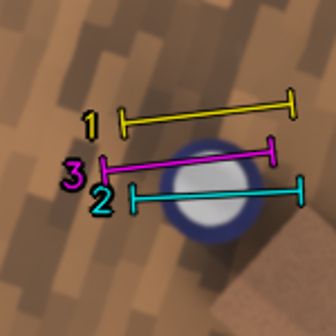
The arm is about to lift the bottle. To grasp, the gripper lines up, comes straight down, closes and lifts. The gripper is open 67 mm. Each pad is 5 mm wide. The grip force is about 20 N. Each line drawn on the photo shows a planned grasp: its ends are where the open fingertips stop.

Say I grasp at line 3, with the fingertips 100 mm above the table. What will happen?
A finger catches its edge, and pushes it aside.
